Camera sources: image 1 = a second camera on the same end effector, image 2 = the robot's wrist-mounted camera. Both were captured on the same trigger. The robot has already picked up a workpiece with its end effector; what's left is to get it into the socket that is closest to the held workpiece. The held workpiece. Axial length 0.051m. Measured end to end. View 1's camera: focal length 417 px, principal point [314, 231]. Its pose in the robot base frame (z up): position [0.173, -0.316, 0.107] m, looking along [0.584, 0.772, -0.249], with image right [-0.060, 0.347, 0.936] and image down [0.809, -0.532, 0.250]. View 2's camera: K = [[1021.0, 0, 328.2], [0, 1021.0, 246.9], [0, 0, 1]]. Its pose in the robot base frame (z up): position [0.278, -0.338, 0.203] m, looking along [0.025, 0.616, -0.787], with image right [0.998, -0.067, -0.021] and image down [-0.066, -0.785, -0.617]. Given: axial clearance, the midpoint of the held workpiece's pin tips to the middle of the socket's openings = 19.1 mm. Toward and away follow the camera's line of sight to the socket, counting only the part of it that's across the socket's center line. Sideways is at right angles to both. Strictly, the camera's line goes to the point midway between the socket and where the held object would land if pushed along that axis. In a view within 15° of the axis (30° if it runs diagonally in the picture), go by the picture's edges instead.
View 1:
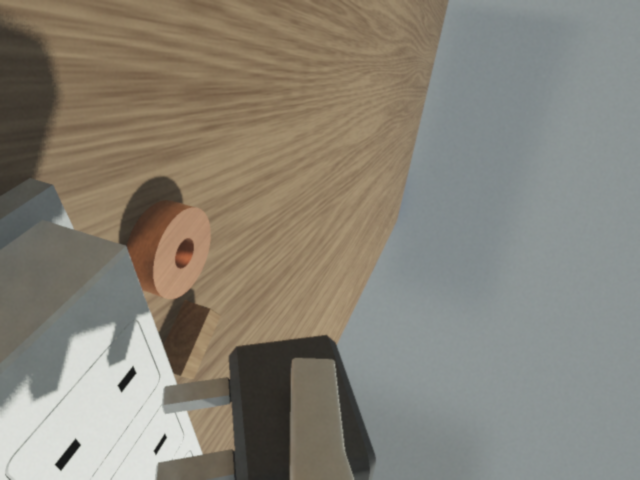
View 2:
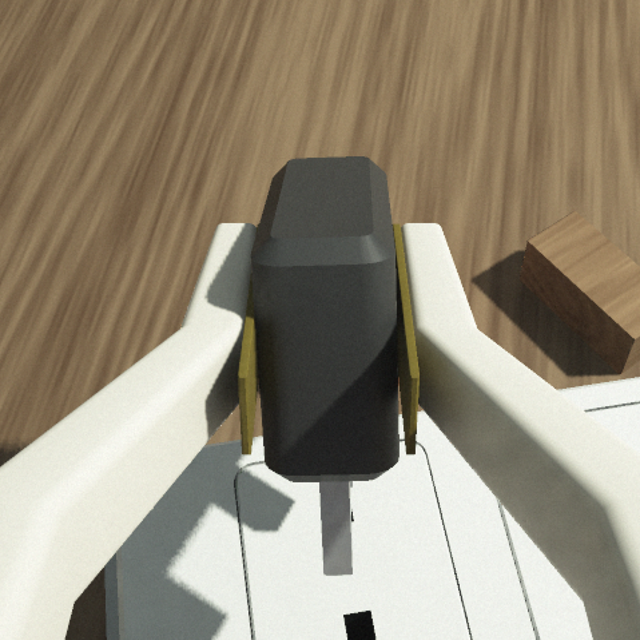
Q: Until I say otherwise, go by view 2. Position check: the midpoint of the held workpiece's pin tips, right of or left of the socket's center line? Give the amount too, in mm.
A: left, 1.3 mm

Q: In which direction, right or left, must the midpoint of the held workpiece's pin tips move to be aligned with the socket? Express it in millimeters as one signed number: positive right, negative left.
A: 1.3
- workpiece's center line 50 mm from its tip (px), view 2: [326, 201]
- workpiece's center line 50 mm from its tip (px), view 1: [346, 406]
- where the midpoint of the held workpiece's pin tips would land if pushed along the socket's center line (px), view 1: [99, 410]
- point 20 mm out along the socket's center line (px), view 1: [162, 442]

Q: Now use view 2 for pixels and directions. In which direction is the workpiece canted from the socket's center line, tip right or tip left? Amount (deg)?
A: right, 1°

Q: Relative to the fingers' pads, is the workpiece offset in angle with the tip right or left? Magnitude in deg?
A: right, 2°
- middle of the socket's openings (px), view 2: [348, 566]

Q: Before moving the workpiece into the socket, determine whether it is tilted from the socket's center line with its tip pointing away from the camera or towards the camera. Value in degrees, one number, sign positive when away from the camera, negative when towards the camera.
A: -33
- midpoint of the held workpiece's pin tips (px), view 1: [159, 436]
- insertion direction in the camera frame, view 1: [-0.94, -0.25, 0.25]
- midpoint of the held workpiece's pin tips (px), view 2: [339, 518]
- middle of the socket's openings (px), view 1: [99, 414]

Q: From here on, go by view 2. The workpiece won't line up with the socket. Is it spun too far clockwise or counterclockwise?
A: It's spun 10° too far clockwise.

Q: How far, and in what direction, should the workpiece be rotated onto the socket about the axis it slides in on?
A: 10 degrees counterclockwise
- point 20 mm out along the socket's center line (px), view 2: [348, 517]
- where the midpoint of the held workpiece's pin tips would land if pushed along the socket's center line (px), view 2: [341, 565]
